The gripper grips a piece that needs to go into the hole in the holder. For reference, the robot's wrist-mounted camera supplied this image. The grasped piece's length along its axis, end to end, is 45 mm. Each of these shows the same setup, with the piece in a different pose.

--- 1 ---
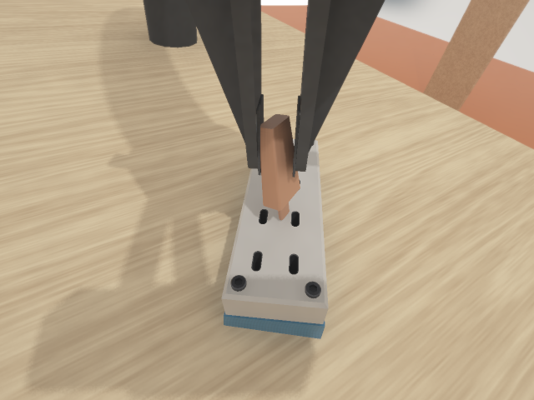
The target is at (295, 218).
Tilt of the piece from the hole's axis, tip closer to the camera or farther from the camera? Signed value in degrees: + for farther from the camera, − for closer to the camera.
-6
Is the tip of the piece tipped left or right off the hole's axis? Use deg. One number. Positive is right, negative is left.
+7
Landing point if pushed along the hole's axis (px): (284, 216)

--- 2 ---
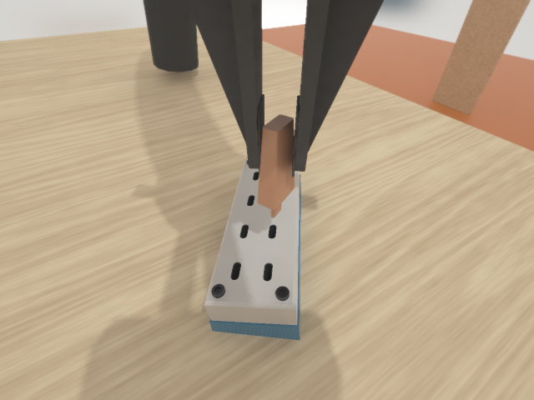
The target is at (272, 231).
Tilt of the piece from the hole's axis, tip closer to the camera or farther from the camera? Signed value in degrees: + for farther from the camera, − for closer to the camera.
+1
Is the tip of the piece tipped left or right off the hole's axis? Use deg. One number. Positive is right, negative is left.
-6
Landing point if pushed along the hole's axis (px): (278, 235)

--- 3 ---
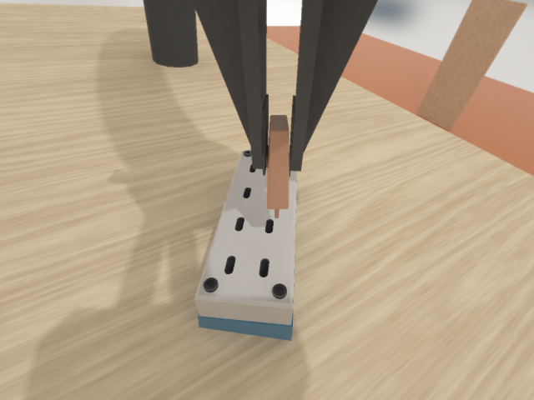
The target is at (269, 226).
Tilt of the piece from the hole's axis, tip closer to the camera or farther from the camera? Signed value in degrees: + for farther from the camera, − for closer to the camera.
0
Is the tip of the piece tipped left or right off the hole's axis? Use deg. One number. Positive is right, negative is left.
0
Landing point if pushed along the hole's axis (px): (276, 226)

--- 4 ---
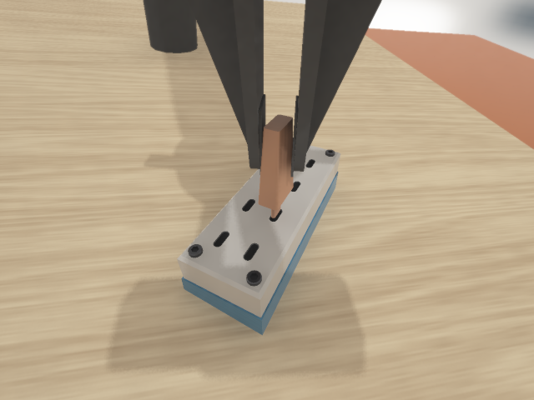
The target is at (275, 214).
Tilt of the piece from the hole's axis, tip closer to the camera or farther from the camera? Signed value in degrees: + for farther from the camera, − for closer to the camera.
0
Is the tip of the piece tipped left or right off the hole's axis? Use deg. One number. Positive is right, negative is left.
0
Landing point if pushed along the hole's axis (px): (275, 215)

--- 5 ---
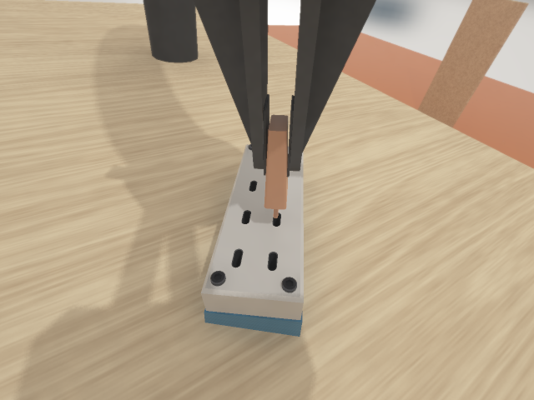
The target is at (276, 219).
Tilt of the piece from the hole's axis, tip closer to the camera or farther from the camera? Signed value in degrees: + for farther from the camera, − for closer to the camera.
0
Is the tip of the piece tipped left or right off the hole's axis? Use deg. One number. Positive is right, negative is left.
0
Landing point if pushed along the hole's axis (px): (275, 219)

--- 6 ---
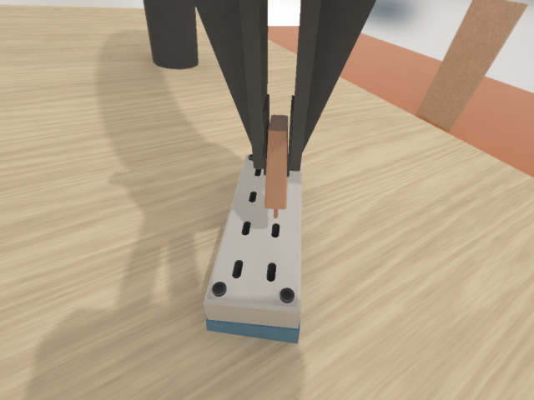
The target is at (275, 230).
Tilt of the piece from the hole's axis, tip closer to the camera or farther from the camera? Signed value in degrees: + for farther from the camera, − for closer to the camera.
0
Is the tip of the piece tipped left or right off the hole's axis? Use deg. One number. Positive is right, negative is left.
0
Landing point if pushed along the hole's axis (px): (275, 230)

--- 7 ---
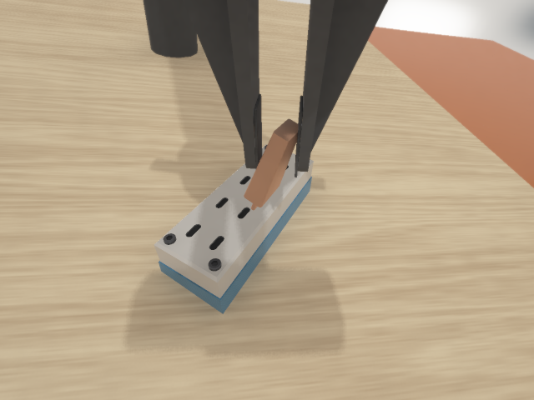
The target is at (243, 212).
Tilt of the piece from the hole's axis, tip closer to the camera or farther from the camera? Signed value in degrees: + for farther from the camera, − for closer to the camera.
+8
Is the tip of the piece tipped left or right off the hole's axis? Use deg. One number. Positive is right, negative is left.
-14
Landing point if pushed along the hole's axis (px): (255, 227)

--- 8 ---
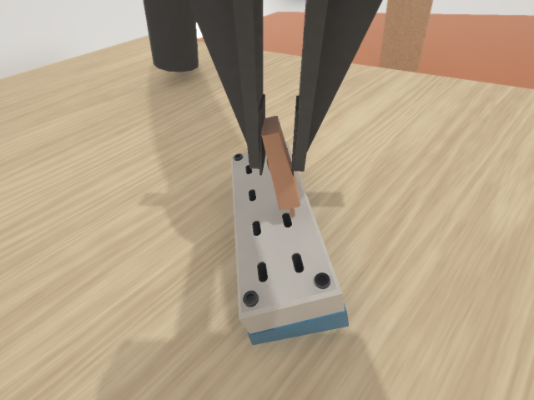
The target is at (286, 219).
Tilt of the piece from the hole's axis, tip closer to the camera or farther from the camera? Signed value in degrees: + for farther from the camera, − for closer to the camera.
0
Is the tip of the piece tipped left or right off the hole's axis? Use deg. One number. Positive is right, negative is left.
0
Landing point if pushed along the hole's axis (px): (293, 214)
